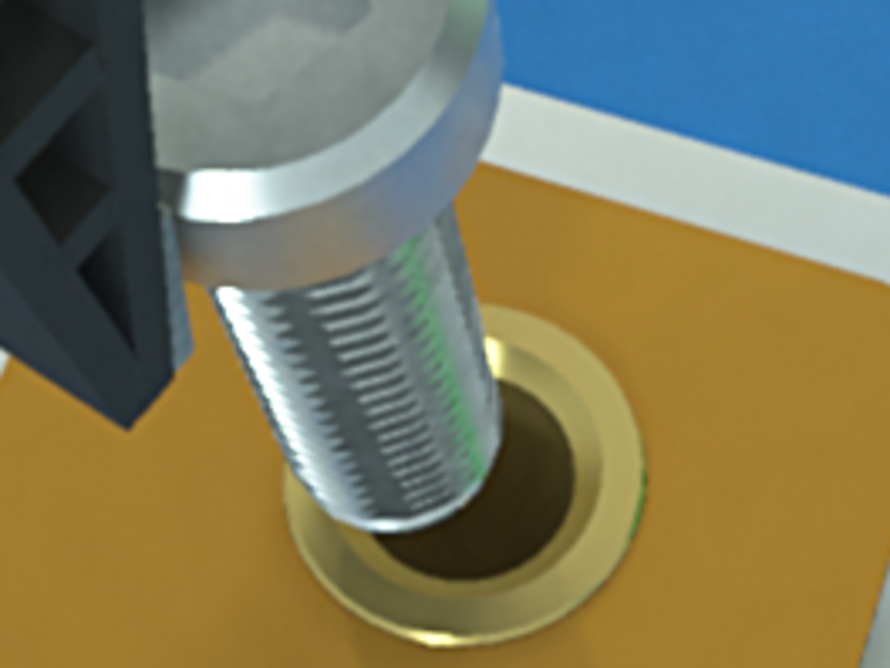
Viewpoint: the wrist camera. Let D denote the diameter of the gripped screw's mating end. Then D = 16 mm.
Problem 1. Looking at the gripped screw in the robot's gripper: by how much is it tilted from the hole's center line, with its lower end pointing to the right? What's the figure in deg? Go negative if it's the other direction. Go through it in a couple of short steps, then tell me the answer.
Lower end at [394, 429]
50 mm back along its center line: [294, 140]
If it were straight, that would be at [343, 77]
The difference has a component of 55.6 px to the left
At about 17.84 px/mm, that's 55.6 / 17.84 = 3.1 mm
Its top leans asin(3.1 / 50) = 4° that way, so its lower end points to the right
Final answer: 4
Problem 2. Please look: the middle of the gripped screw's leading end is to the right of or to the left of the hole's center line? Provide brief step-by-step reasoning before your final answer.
Lower end at [394, 429], hole at [463, 465]
Gap along the axis ≈ 8.1 mm
Pushed straight in, it lands at [400, 472]
Its miss has a component of 63.7 px to the left
Scale that way ≈ 13.36 px/mm
Offset = 63.7 / 13.36 = 4.8 mm
Final answer: left
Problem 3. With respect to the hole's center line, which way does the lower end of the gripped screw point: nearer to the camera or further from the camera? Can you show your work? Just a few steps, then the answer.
Lower end at [394, 429]
50 mm back along its center line: [294, 140]
If it were straight, that would be at [343, 77]
The difference has a component of 54.9 px nearer to the camera
At about 15.38 px/mm, that's 54.9 / 15.38 = 3.6 mm
Its top leans asin(3.6 / 50) = 4° that way, so its lower end points further from the camera
Final answer: further
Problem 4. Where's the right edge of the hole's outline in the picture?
[575, 451]
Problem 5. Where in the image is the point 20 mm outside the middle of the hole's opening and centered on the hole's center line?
[453, 352]
